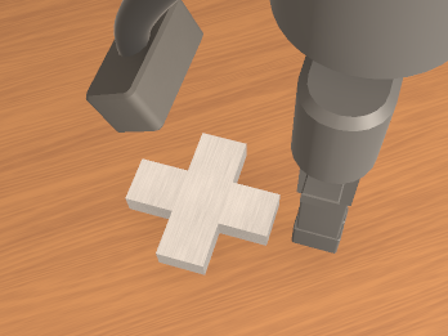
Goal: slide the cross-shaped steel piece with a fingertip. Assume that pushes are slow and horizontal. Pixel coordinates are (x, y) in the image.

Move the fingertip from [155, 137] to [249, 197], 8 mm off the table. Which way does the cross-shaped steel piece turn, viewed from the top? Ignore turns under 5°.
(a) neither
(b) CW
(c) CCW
b
